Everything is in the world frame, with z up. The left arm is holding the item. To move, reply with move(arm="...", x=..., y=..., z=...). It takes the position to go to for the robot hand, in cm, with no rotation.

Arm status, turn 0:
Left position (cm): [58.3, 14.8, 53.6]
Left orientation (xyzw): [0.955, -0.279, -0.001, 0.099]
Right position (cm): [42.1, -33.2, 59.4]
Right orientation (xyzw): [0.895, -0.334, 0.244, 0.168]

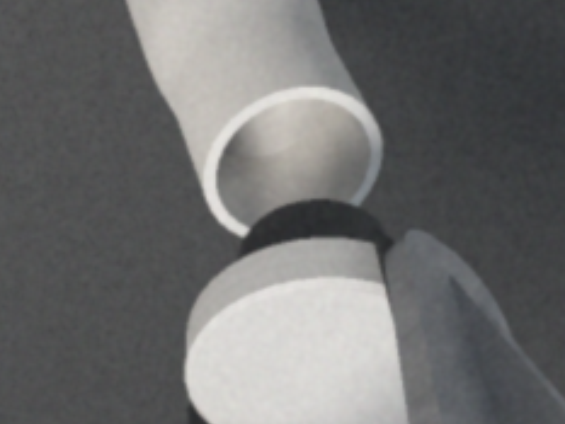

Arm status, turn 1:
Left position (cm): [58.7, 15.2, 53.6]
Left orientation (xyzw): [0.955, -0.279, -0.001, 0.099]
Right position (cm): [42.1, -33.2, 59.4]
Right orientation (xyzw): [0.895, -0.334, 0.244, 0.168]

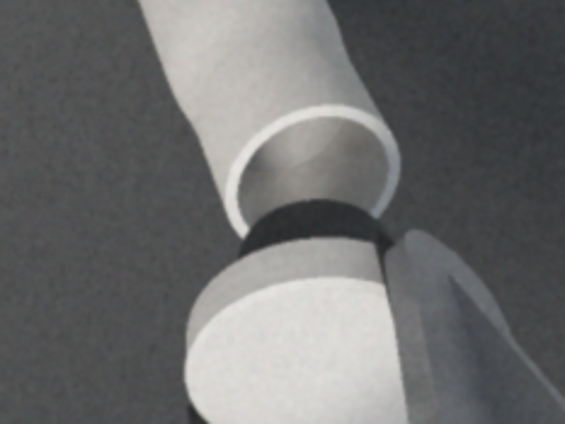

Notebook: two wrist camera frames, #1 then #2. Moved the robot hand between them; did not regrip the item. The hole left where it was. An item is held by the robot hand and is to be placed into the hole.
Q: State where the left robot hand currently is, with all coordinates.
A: [58.7, 15.2, 53.6]

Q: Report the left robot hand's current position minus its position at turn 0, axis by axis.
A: [0.4, 0.4, 0.0]

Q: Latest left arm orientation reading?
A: [0.955, -0.279, -0.001, 0.099]

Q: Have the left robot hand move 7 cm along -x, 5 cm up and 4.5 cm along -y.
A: move(arm="left", x=51.7, y=10.7, z=58.6)
